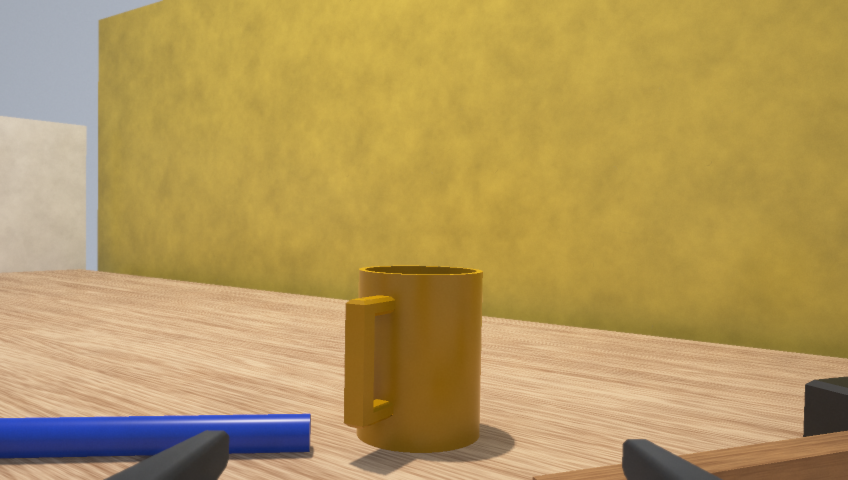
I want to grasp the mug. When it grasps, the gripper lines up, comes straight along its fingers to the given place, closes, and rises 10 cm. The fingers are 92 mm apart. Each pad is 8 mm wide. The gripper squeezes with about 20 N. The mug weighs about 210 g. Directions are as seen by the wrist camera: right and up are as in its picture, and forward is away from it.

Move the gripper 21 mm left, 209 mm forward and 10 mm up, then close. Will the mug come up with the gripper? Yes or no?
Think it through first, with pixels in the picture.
Open fingertips: (299, 312) and (472, 315)
Their height above the table: 74 mm
Way in: clear.
The fingers overlap it by 21 mm from their tips.
Width at the pads: 20 mm
Once gripped, the pads press on it head-on.
Weight: about 210 g
Center of mass: (413, 363)
The pads can hold that.
Answer: Yes
